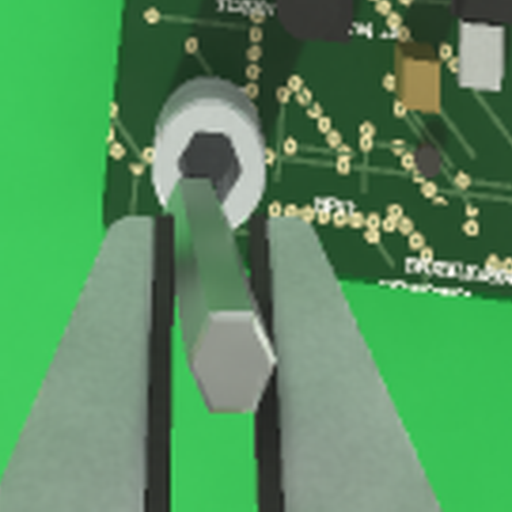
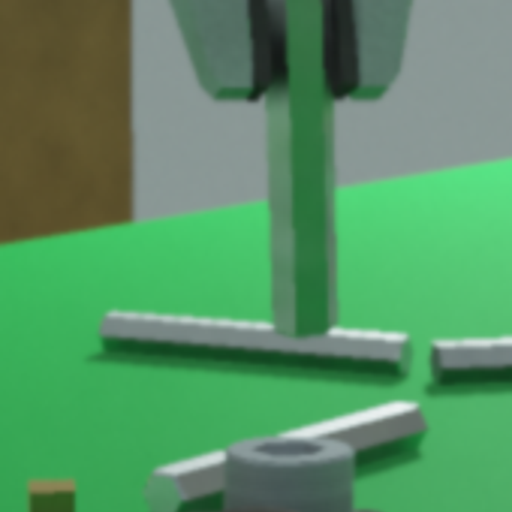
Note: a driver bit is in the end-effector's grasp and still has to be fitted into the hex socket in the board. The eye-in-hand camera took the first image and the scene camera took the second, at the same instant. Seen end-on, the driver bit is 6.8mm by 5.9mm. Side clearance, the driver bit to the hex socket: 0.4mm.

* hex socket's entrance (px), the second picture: [289, 448]
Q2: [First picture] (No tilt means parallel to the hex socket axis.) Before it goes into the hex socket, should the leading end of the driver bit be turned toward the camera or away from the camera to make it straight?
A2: toward
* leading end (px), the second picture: [305, 330]
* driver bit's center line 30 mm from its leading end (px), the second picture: [298, 38]
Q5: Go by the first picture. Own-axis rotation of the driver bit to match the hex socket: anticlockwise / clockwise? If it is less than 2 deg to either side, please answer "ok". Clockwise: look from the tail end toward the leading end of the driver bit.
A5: clockwise
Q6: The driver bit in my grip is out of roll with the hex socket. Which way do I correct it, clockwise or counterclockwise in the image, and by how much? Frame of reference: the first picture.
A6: Clockwise, by 6°.
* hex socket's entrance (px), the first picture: [209, 166]
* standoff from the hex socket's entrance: 12.0 mm
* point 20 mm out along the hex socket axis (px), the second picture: [289, 253]
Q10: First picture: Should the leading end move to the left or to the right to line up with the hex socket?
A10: right
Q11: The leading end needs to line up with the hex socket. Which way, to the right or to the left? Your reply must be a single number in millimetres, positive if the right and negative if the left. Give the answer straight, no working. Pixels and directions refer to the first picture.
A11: 1.8
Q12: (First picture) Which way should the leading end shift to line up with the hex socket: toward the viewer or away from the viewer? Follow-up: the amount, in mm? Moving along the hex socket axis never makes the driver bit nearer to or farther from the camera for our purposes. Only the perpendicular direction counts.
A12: toward, 0.6 mm
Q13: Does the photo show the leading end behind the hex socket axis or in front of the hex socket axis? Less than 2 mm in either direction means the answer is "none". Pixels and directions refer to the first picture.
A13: none
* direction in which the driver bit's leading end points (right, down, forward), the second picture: [-0.02, 0.96, 0.30]
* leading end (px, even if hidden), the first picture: [193, 211]
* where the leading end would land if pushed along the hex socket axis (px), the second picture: [305, 446]
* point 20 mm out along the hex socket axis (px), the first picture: [211, 233]
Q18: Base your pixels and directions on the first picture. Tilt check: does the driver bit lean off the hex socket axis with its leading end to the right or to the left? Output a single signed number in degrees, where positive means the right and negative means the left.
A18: -3
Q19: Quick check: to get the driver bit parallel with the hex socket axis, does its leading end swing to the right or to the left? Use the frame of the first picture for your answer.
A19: right
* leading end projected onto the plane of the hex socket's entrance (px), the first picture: [193, 173]
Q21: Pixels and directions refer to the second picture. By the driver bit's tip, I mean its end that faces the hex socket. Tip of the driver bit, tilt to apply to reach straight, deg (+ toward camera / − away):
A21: 7°
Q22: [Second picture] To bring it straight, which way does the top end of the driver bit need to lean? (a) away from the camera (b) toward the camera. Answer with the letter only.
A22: a
